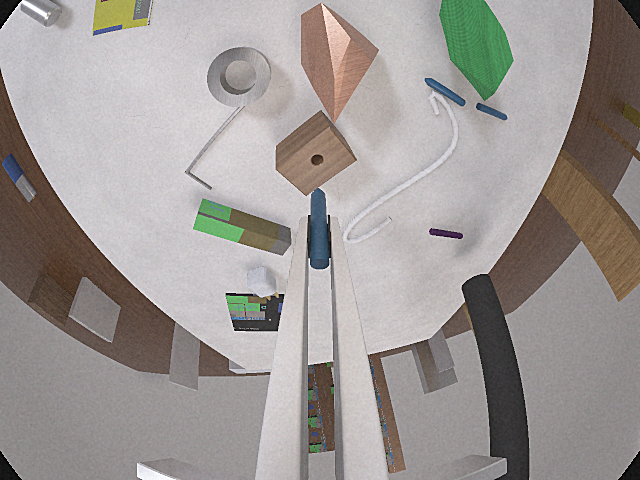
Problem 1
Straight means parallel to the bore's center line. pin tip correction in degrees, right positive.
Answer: -7

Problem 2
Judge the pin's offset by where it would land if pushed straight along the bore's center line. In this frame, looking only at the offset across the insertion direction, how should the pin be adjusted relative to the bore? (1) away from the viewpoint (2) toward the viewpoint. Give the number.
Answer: 1

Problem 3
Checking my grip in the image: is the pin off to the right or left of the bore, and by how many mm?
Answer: Left, 4 mm

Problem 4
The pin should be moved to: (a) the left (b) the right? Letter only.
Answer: b

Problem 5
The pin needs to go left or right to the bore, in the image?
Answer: Right
